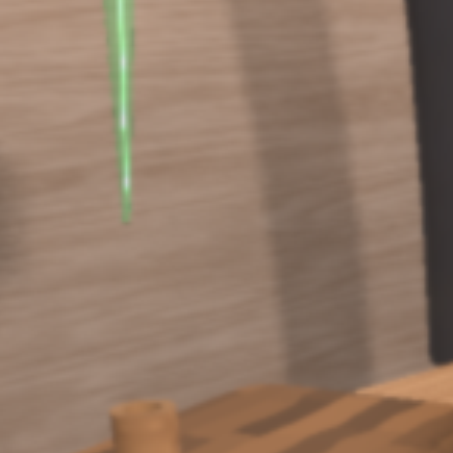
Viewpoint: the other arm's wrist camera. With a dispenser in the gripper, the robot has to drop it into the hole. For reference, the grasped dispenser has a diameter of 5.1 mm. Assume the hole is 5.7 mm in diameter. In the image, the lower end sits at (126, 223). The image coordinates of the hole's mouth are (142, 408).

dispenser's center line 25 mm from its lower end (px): (120, 41)
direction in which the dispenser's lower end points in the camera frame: [0.04, 1.00, -0.05]

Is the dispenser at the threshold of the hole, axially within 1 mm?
no
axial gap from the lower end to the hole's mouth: 26 mm
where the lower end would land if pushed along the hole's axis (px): (147, 408)

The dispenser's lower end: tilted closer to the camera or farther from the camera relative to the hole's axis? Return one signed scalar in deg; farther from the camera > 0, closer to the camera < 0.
-19

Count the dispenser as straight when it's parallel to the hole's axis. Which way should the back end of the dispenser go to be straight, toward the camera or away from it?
Toward the camera, by 19°.
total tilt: 20 degrees
